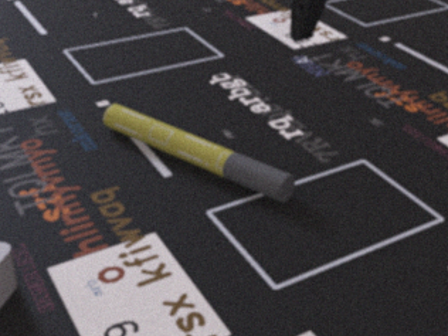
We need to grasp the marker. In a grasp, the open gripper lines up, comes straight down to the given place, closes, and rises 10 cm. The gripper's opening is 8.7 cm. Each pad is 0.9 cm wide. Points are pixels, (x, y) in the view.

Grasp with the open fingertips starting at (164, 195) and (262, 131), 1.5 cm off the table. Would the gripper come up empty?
Yes.
